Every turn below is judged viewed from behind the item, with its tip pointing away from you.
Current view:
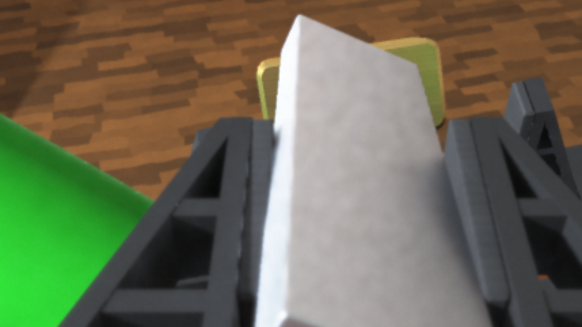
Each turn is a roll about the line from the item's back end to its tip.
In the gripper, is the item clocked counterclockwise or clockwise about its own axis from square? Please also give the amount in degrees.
Clockwise, 24°
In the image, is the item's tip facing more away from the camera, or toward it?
Away
